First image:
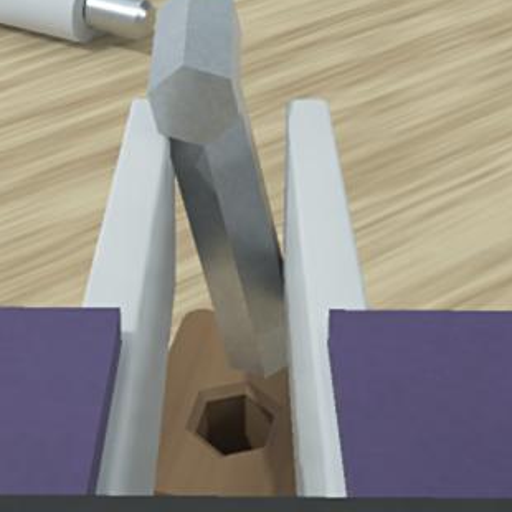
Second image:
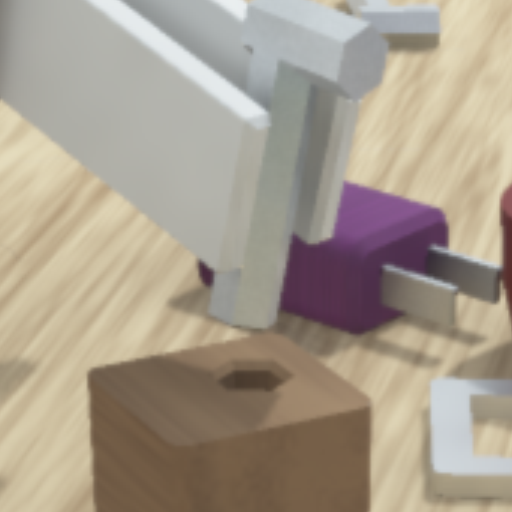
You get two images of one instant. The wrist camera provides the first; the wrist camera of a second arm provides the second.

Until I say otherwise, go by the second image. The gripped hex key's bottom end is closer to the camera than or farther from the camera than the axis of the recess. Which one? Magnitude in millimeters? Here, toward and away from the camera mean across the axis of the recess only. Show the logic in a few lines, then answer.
The second image: tip at (241, 321), recess at (251, 375)
The first image: tip at (266, 351), recess at (235, 418)
Let g be the gap along the axis, d the offset away from the second image's camera, and s the offset to the right in the second image
s ≈ -1.3 mm
In the second image it looks 7.0 mm out along the axis: 0.92 g + 0.39 d = 7.0
In the first image it looks 7.4 mm out along the axis: 0.65 g - 0.56 d + 0.51 s = 7.4
Solving: g = 9.2 mm, d = -3.7 mm
=> 3.7 mm closer

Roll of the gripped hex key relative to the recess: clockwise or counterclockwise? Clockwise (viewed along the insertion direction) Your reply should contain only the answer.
counterclockwise

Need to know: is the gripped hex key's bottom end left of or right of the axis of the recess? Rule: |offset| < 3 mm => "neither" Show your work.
Tip at (241, 321), recess at (251, 375)
Gap along the axis ≈ 9.1 mm
Pushed straight in, it lands at (242, 386)
Its miss has a component of 9.2 px left
Scale that way ≈ 7.27 px/mm
Offset = 9.2 / 7.27 = 1.3 mm
=> neither

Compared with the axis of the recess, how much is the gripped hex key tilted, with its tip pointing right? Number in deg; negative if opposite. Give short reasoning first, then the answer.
Tip at (241, 321)
30 mm back along its center line: (281, 92)
If it were straight, that would be at (238, 93)
The difference has a component of 43.6 px right
At about 7.82 px/mm, that's 43.6 / 7.82 = 5.6 mm
Its top leans asin(5.6 / 30) = 11° that way, so its tip points left
=> -11

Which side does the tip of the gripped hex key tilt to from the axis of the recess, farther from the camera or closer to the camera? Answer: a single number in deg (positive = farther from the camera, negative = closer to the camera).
-6

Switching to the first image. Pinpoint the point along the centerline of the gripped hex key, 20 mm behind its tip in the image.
(230, 216)

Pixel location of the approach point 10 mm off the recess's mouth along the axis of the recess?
(235, 359)

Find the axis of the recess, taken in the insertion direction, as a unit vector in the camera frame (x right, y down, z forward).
[-0.01, 0.81, 0.58]

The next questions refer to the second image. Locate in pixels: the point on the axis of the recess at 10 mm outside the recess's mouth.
(250, 304)

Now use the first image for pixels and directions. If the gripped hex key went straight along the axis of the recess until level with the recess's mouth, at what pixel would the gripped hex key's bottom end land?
(264, 405)

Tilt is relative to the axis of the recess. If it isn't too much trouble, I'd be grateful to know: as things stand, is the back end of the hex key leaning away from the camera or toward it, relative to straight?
Away
